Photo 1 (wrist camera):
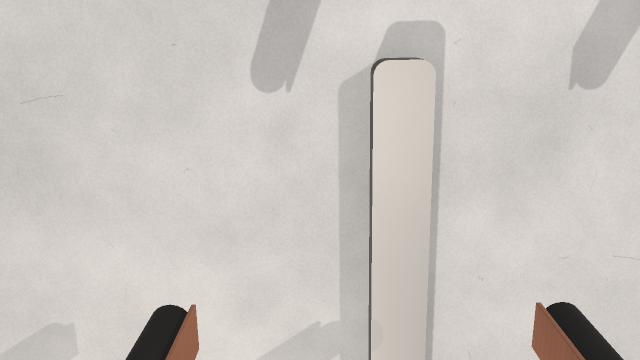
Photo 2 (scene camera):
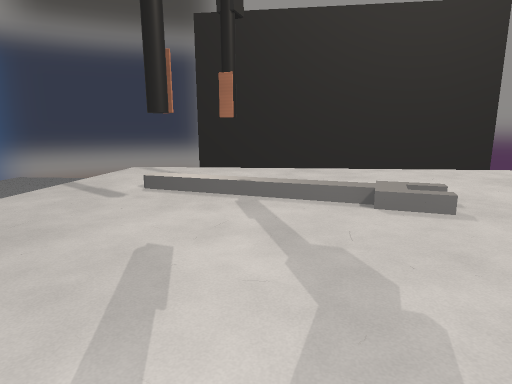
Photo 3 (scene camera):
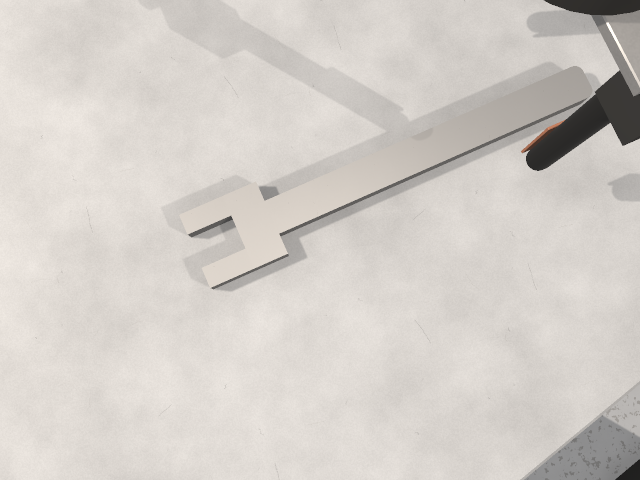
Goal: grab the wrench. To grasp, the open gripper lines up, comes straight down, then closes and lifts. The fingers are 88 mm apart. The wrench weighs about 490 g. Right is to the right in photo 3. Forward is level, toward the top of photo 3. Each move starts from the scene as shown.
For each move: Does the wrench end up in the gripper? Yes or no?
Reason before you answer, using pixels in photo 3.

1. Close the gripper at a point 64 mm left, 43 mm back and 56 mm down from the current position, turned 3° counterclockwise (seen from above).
Open fingertips: (320, 111) and (392, 248)
Their height above the table: 4 mm
Way in: clear.
The fingers overlap it by 7 mm from their tips.
Width at the pads: 20 mm
Once gripped, the pads press on it head-on.
Weight: about 490 g
Center of mass: (375, 173), 11 mm horizontally from the middle of where it's gripped
The pads can hold that.
Answer: Yes

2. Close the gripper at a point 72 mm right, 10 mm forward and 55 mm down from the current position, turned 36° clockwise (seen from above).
Open fingertips: (581, 159) and (606, 14)
Their height above the table: 6 mm
Way in: clear.
The fingers overlap it by 6 mm from their tips.
They only catch its edge, so the first finger pushes it aside.
Answer: No

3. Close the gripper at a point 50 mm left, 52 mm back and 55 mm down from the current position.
Open fingertips: (348, 123) and (413, 265)
Their height above the table: 6 mm
Way in: clear.
The fingers overlap it by 6 mm from their tips.
Width at the pads: 19 mm
Once gripped, the pads press on it head-on.
Weight: about 490 g
Center of mass: (375, 173), 2 mm horizontally from the middle of where it's gripped
The pads can hold that.
Answer: Yes

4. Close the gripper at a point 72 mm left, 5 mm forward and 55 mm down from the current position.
Open fingertips: (309, 28) and (372, 164)
Their height above the table: 5 mm
Way in: a finger hits the wrench at (383, 180).
Answer: No
